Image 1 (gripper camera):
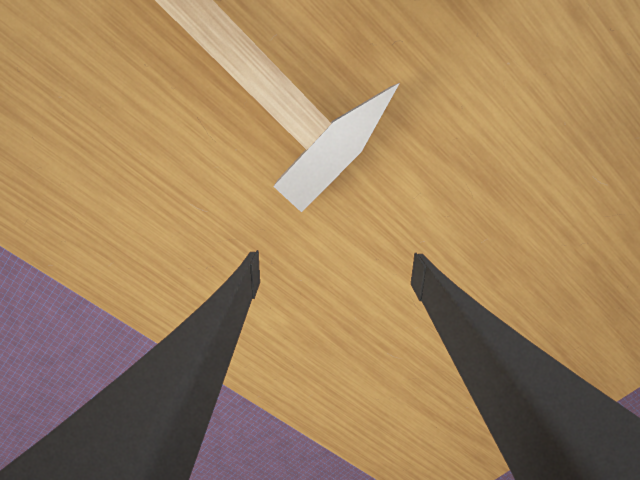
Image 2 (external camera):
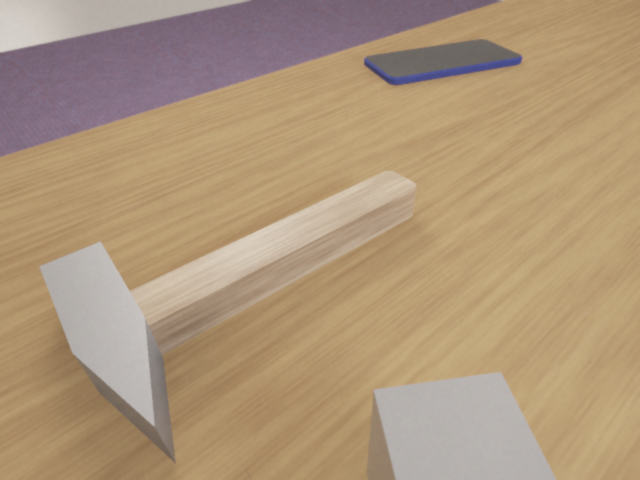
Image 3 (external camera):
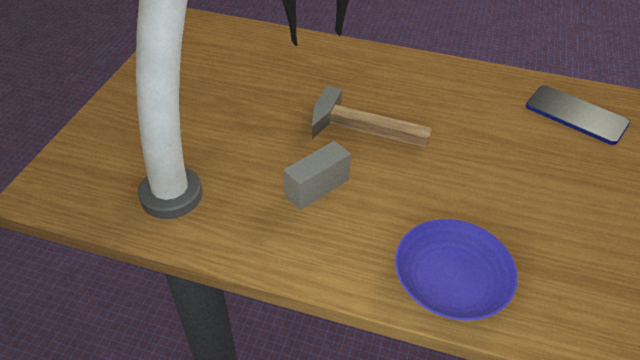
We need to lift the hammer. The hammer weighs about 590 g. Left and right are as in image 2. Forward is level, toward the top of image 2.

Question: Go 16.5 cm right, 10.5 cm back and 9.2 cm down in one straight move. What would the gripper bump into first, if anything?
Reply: The block
